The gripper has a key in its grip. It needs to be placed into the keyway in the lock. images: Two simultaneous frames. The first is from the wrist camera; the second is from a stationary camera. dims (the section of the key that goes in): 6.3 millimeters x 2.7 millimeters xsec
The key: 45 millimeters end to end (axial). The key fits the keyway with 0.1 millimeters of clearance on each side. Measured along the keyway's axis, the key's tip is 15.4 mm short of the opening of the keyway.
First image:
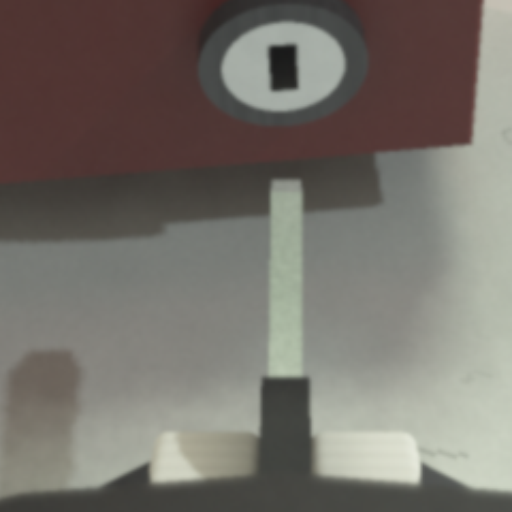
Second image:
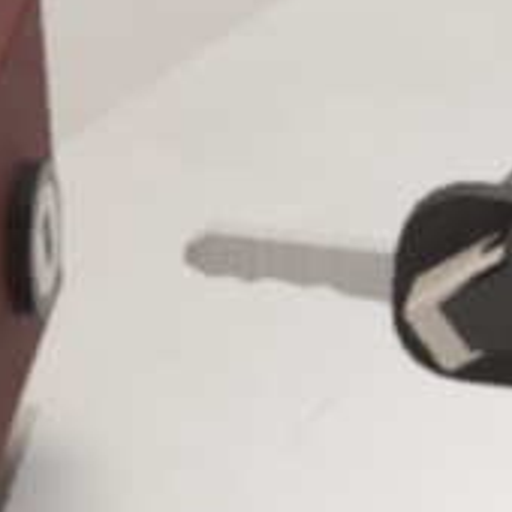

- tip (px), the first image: (286, 186)
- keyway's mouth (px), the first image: (283, 67)
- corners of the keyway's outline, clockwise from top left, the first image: (267, 45), (296, 42), (299, 89), (270, 91)
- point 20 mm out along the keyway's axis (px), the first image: (299, 223)
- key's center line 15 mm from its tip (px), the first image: (285, 326)
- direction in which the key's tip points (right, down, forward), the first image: [0.00, -0.75, 0.66]
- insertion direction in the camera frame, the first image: [-0.08, -0.71, 0.70]
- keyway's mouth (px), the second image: (47, 238)
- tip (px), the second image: (185, 249)
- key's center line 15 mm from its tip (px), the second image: (322, 265)
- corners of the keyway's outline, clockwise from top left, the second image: (47, 206), (51, 258), (46, 271), (42, 219)
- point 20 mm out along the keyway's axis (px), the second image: (229, 244)
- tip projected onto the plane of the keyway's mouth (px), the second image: (45, 244)
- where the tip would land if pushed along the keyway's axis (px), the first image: (275, 70)

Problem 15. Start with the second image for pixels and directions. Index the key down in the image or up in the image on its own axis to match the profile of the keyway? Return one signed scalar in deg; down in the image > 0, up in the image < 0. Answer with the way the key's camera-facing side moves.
2.4

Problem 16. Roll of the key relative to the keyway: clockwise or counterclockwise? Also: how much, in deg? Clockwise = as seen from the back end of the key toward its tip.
2.4° clockwise

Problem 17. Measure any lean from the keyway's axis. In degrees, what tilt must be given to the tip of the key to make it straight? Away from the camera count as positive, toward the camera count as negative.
-2.3°

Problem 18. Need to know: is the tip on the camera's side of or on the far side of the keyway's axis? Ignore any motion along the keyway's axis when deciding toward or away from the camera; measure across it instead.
camera's side

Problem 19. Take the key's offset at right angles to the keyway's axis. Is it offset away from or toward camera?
Toward

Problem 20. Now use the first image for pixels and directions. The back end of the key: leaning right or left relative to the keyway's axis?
left

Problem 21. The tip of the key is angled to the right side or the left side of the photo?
It is angled to the right side.
